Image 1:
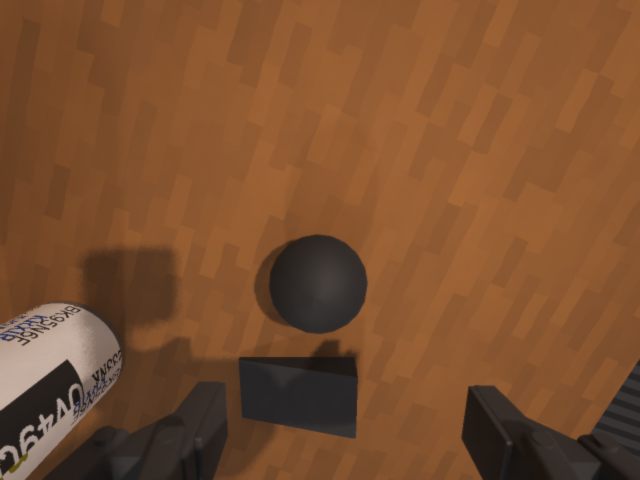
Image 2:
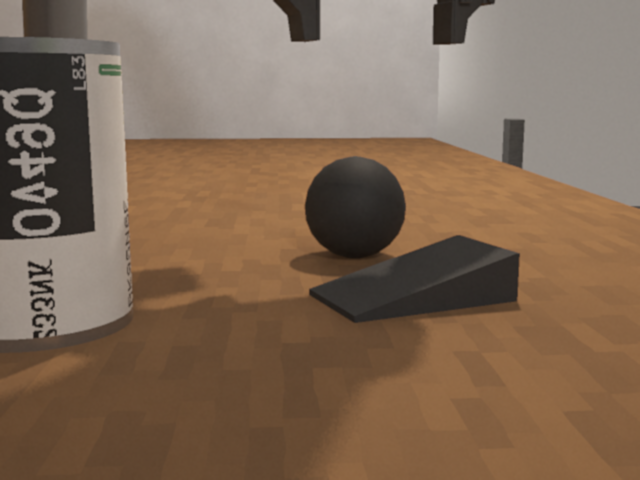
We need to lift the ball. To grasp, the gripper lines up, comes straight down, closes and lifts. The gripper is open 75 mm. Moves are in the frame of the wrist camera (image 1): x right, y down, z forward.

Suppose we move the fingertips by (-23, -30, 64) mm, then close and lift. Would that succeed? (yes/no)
no

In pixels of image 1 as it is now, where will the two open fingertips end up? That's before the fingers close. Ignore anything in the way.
(216, 285) and (363, 287)

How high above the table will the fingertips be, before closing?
47 mm

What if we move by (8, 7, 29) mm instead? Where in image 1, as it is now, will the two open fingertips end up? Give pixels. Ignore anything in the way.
(266, 388) and (451, 391)

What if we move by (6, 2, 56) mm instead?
(272, 354) and (425, 356)
